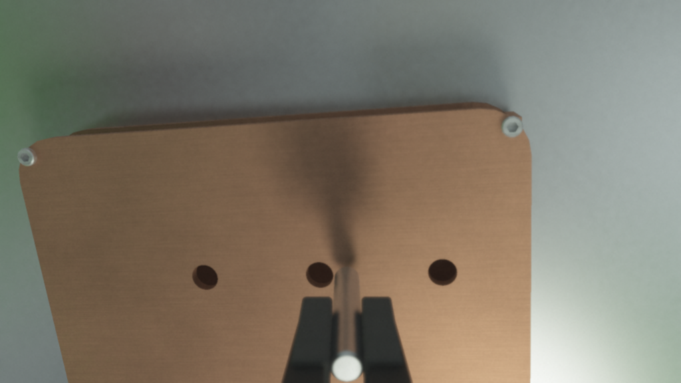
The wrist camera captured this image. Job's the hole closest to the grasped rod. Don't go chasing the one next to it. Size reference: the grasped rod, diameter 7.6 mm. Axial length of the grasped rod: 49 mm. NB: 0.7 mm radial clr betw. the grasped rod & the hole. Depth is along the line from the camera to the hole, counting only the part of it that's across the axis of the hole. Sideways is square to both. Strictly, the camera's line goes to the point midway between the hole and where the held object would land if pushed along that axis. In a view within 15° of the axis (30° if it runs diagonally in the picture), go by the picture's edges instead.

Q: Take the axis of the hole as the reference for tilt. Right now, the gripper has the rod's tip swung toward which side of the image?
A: Left
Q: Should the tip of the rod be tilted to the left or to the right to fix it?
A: The tip should be tilted to the right.
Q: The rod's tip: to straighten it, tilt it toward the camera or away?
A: Toward, by 3°.
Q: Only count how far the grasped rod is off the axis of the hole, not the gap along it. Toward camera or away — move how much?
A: 5 mm away from the camera.
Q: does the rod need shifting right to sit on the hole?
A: no
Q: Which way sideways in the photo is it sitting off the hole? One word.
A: right
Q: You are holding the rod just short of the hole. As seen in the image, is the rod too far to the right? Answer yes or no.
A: Yes
